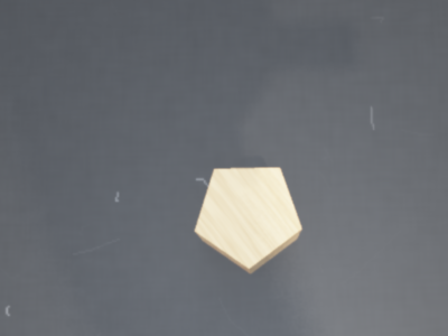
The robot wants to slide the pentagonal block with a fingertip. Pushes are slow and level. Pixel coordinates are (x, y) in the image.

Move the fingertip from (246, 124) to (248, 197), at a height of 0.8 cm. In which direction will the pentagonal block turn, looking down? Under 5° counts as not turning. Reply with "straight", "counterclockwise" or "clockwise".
straight
